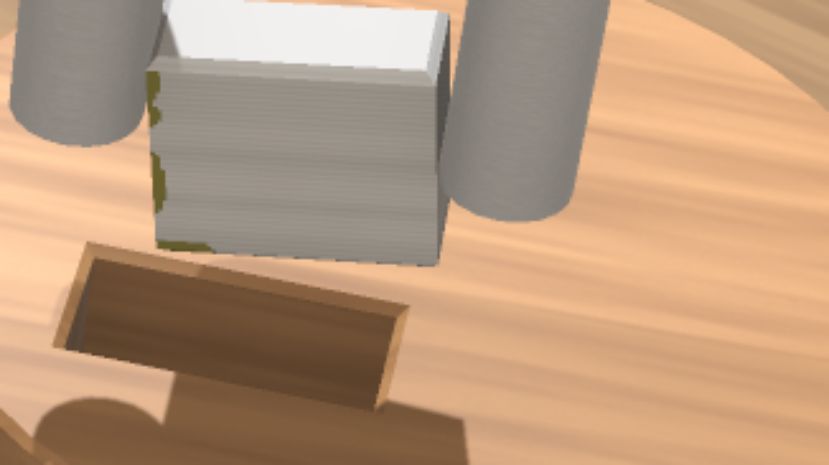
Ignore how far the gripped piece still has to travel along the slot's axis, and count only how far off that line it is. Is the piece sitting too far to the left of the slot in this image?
No
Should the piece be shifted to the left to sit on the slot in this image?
Yes
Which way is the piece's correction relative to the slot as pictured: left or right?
Left
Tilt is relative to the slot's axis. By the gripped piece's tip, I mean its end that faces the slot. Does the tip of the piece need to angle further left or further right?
Further left
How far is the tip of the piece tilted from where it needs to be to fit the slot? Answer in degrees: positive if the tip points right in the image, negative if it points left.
+8°
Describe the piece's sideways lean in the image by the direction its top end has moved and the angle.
Left, 8°
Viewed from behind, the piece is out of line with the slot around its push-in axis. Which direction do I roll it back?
Clockwise
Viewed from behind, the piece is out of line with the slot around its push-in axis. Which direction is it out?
Counterclockwise
